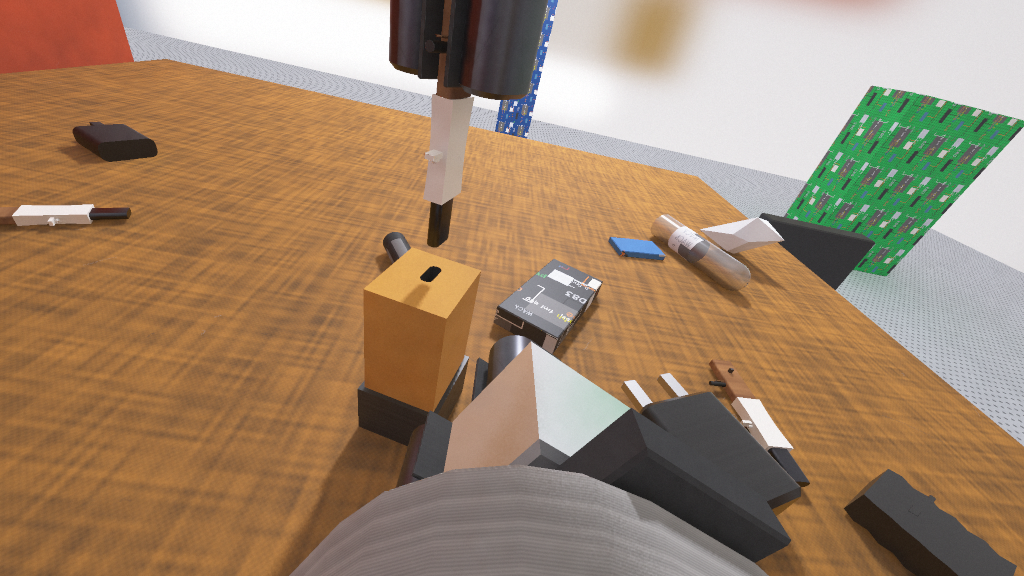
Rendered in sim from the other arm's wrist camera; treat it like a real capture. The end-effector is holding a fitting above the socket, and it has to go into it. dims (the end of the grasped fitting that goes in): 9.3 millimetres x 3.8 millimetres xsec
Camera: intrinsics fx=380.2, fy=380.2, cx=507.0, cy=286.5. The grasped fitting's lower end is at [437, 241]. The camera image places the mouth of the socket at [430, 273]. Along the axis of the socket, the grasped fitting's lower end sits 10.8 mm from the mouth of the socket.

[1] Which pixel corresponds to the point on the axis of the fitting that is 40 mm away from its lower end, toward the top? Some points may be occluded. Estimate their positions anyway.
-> [453, 101]
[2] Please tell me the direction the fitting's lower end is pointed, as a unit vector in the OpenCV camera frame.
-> [-0.20, 0.81, 0.56]
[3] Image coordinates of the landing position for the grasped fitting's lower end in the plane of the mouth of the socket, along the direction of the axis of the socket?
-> [434, 269]
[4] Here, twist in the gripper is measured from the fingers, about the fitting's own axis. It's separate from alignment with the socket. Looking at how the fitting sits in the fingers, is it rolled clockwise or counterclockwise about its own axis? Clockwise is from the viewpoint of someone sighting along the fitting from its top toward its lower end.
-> counterclockwise
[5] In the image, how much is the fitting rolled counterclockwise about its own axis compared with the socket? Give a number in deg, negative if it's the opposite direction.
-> -3
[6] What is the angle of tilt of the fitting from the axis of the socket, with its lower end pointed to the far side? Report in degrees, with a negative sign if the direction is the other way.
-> 0
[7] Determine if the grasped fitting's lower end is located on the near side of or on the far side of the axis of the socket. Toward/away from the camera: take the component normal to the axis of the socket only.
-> far side
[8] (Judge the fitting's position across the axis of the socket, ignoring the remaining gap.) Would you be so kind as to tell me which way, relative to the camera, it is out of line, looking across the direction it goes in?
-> Away from the camera
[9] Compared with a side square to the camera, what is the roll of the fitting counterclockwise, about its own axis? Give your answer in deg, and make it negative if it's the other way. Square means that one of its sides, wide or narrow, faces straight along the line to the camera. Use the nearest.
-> -25
